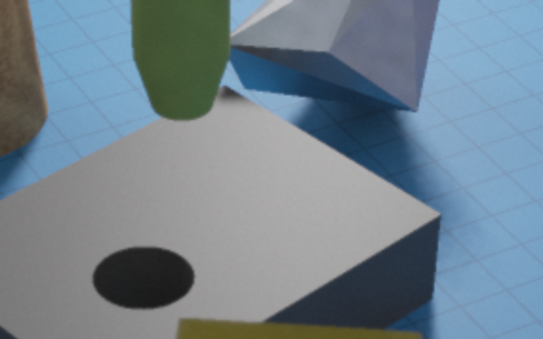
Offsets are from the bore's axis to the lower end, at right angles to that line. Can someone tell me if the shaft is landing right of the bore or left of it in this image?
It's landing right of it.

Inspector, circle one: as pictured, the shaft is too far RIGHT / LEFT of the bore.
Right
